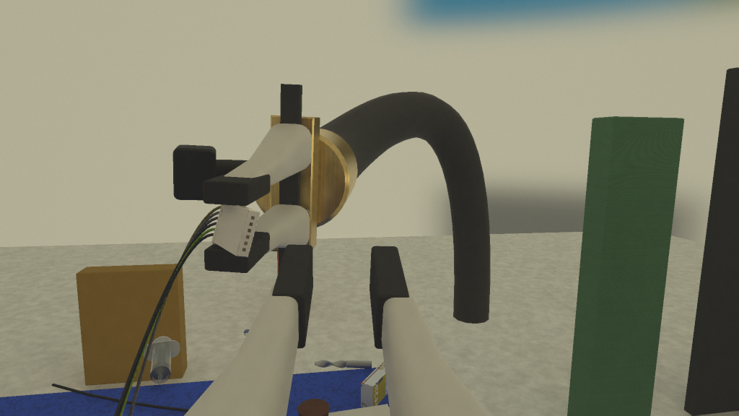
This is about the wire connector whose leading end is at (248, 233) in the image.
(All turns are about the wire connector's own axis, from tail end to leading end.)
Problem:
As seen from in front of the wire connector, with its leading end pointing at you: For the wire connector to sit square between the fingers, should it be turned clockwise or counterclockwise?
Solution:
Counterclockwise
